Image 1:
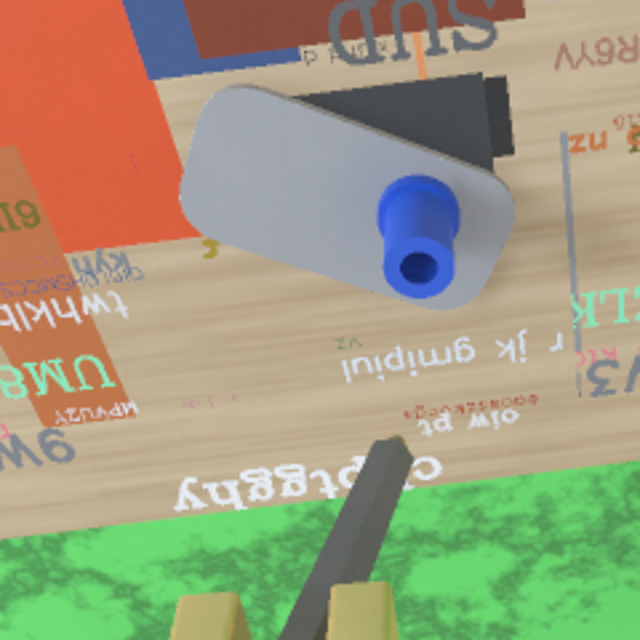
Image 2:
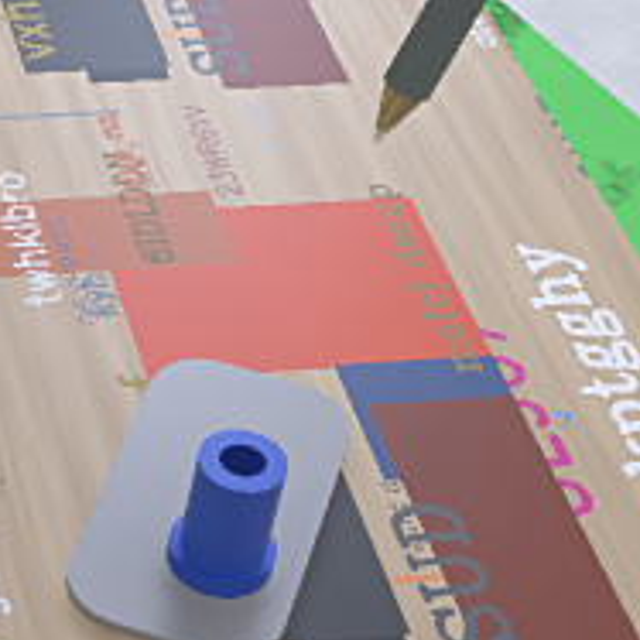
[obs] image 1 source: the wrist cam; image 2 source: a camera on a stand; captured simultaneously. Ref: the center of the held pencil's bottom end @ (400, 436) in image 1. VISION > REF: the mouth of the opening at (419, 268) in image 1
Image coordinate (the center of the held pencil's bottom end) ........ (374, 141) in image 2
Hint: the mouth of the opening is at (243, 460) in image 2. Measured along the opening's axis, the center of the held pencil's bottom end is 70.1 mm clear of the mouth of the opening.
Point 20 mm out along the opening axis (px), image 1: (419, 317)
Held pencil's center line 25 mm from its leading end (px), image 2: (453, 7)
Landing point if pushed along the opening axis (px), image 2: (293, 449)
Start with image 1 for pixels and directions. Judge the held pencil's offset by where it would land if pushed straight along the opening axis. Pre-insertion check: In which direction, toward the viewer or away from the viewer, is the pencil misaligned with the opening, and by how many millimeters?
Toward the viewer, 9.9 mm
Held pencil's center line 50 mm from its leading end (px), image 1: (333, 590)
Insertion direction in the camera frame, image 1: [-0.07, -0.63, 0.77]
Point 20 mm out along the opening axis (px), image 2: (262, 380)
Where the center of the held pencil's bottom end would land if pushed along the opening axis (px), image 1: (403, 230)
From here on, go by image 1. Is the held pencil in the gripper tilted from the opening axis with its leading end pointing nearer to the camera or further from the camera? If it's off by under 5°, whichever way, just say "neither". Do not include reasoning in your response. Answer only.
Further
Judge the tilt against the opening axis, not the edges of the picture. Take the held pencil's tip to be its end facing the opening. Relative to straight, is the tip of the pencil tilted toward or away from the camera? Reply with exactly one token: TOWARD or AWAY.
AWAY
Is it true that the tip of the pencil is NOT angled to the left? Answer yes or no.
yes
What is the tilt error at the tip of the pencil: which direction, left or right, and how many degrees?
Right, 9°
